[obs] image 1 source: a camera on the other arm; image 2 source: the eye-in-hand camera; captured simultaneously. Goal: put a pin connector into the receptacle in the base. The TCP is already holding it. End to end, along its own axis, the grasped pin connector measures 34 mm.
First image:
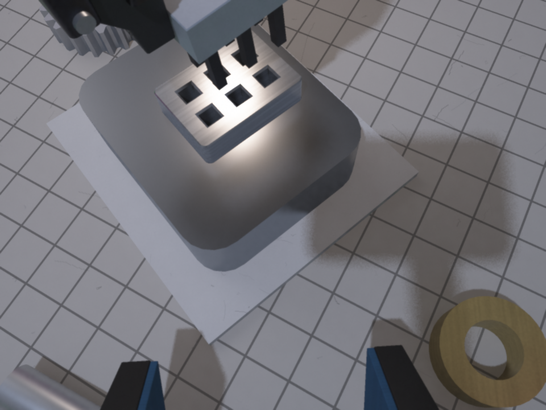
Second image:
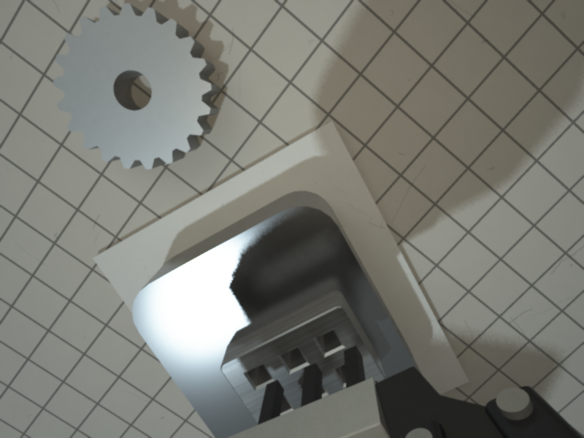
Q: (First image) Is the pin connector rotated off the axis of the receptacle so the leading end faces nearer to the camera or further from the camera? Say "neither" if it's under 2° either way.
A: neither
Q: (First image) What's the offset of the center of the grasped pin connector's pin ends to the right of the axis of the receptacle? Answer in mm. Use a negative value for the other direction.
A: 5
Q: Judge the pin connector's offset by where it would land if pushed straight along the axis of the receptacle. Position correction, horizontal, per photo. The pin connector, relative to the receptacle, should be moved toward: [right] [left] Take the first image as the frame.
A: Left
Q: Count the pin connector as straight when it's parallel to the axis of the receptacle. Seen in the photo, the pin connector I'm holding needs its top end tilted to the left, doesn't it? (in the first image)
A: No
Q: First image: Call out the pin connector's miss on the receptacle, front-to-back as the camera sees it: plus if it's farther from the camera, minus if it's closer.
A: +4 mm
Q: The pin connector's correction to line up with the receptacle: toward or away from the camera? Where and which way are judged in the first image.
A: Toward
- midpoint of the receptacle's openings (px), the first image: (227, 84)
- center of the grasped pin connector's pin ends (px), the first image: (238, 51)
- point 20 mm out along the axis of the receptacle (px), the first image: (219, 42)
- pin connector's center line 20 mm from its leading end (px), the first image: (226, 4)
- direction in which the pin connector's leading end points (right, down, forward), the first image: [0.10, 0.37, 0.92]
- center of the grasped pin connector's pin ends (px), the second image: (323, 387)
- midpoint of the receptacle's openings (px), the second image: (303, 375)
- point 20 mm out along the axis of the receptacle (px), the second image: (304, 424)
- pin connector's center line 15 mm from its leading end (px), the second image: (323, 429)
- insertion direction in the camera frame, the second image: [0.02, -0.25, 0.97]
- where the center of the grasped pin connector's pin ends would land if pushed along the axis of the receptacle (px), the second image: (321, 364)
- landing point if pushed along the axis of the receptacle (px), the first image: (241, 72)
